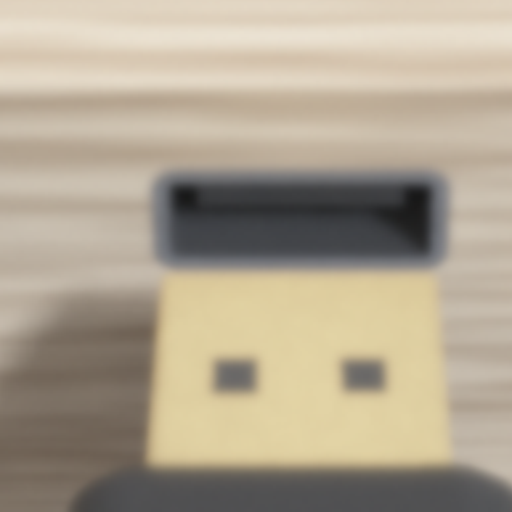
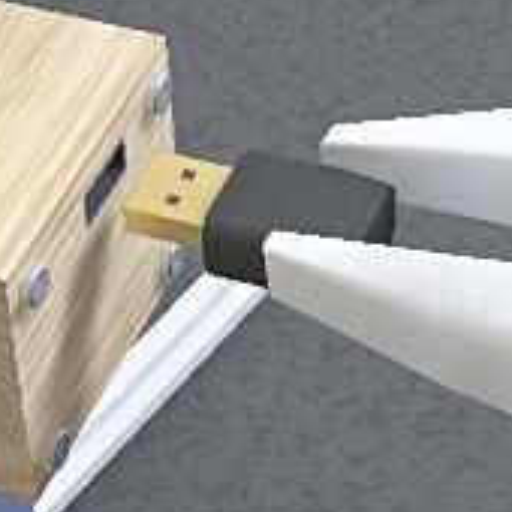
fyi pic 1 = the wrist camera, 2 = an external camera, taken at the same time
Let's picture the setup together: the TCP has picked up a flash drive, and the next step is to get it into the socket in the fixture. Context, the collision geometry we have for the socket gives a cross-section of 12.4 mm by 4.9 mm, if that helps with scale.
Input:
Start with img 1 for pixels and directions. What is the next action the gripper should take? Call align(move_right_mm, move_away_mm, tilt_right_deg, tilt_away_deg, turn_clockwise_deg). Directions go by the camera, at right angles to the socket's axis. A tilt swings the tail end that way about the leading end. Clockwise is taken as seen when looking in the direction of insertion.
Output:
align(0.1, 0.1, 0, 0, 0)
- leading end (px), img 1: (299, 306)
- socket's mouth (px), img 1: (300, 220)
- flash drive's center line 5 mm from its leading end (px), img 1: (299, 400)
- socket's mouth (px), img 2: (105, 183)
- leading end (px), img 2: (141, 191)
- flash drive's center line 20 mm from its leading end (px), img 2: (283, 223)
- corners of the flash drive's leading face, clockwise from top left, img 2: (158, 150), (160, 175), (124, 232), (122, 206)
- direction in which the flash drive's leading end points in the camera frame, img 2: [-0.94, -0.23, 0.24]
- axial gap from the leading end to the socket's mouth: 5.3 mm
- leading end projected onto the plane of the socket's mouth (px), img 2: (104, 182)
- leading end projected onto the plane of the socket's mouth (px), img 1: (299, 218)
